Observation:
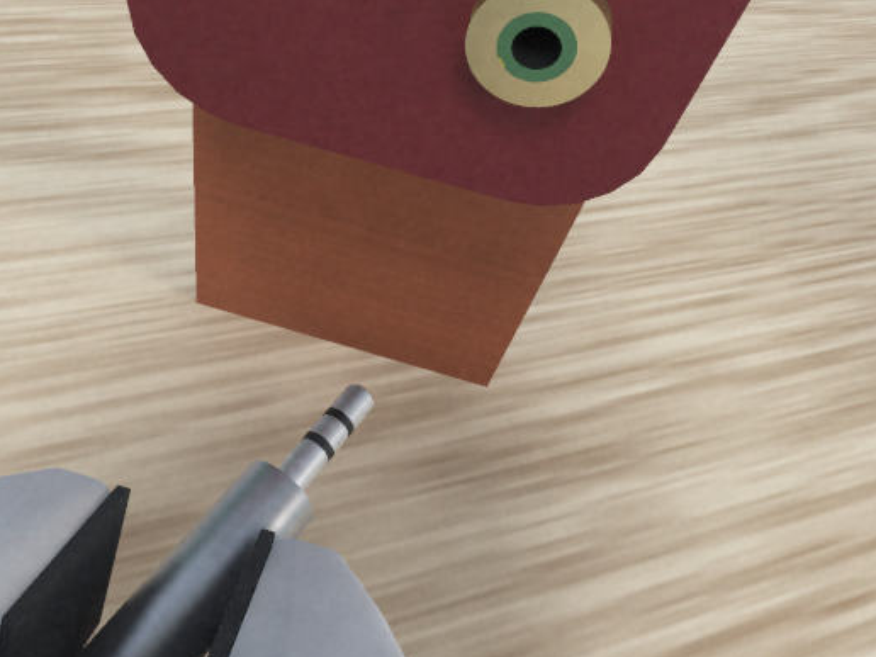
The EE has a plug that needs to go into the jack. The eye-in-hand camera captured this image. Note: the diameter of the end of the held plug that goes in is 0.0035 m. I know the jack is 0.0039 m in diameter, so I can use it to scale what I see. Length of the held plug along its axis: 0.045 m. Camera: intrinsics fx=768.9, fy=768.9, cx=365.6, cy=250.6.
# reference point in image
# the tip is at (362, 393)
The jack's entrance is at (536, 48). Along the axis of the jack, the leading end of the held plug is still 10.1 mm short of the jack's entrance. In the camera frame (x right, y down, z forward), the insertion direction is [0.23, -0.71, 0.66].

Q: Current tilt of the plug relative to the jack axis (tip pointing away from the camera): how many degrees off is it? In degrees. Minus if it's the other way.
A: 2
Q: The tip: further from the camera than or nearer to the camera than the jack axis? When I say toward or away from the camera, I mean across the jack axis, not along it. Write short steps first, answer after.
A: Tip at (362, 393), jack at (536, 48)
Gap along the axis ≈ 10.1 mm
Pushed straight in, it lands at (383, 320)
Its miss has a component of 288.1 px further from the camera
Scale that way ≈ 7.41 px/mm
Offset = 288.1 / 7.41 = 38.9 mm
So: Further
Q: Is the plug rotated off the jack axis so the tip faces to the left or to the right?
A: Right
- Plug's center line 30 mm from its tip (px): (160, 633)
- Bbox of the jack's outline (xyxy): [511, 26, 561, 69]
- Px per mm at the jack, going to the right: 13.0
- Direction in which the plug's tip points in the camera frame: [0.56, -0.56, 0.61]
